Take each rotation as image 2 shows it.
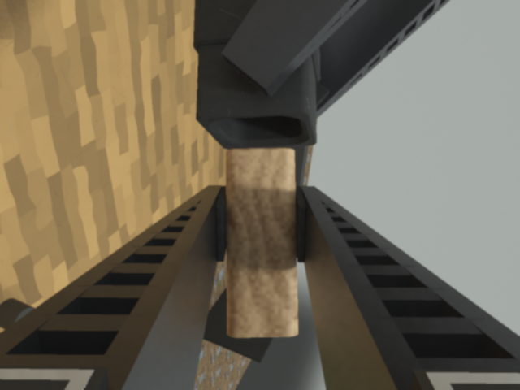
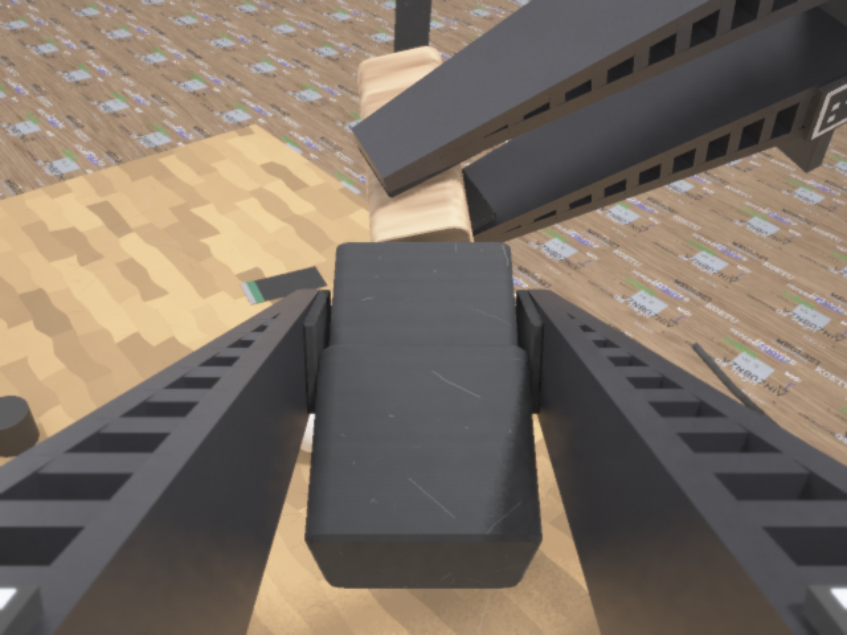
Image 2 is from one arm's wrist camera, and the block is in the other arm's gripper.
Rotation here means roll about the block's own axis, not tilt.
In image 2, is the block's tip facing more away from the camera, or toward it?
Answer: toward
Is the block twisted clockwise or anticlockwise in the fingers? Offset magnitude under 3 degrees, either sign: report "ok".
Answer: ok
